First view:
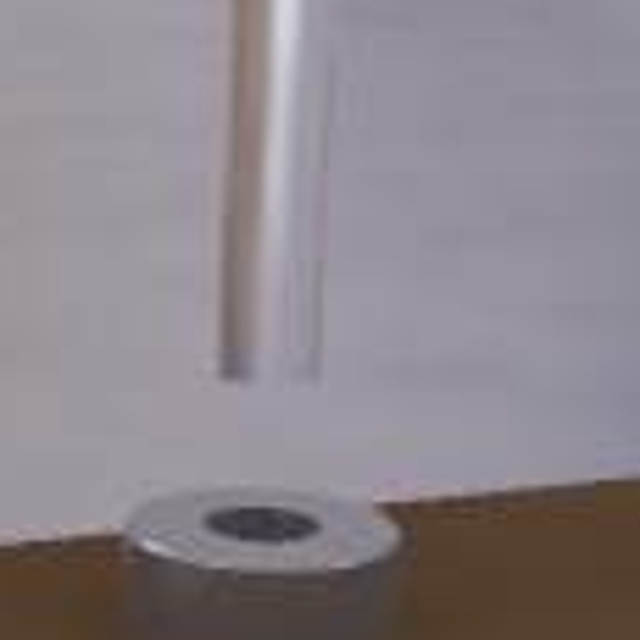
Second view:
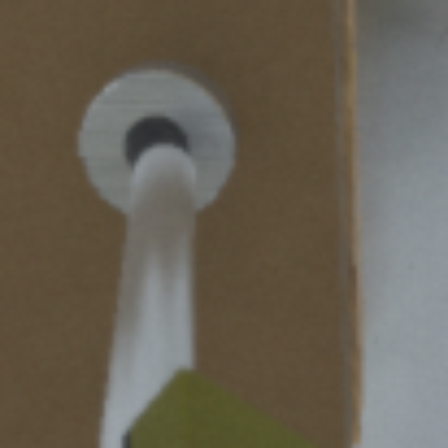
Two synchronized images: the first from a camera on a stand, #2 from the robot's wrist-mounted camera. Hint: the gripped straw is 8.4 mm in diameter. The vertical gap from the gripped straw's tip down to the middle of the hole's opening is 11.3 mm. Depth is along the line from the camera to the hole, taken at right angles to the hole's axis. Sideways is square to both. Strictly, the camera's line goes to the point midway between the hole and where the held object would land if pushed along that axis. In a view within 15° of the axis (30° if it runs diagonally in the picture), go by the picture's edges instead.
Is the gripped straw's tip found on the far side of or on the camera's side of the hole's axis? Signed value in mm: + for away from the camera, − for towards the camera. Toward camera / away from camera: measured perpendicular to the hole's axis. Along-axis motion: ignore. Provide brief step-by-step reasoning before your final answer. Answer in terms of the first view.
The first view: tip at (266, 377), hole at (262, 524)
The second view: tip at (164, 174), hole at (156, 147)
Let g be the gap along the axis, d the offset away from the first view's camera, and s the offset to the right in the first view
s ≈ -0.3 mm
In the first view it looks 11.7 mm out along the axis: 0.96 g + 0.29 d = 11.7
In the second view it looks 2.9 mm across the axis (right is positive): 1.0 d + 0.04 s = 2.9
Solving: g = 11.3 mm, d = 2.9 mm
So: 2.9
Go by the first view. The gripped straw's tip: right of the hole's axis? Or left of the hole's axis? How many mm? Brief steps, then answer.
Tip at (266, 377), hole at (262, 524)
Gap along the axis ≈ 11.3 mm
Pushed straight in, it lands at (259, 514)
Its miss has a component of 3.2 px left
Scale that way ≈ 12.62 px/mm
Offset = 3.2 / 12.62 = 0.3 mm
So: left, 0.3 mm
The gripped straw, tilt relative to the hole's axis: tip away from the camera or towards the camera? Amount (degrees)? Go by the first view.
towards, 7°
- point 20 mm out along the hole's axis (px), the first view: (274, 279)
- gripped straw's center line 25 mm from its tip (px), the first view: (282, 62)
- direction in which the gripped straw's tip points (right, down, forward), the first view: [-0.05, 0.99, 0.13]
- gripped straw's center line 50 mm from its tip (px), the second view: (155, 314)
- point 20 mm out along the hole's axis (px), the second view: (135, 182)
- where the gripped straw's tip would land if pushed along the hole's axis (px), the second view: (174, 155)
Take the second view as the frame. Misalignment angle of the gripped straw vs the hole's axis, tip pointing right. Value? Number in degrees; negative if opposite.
-7
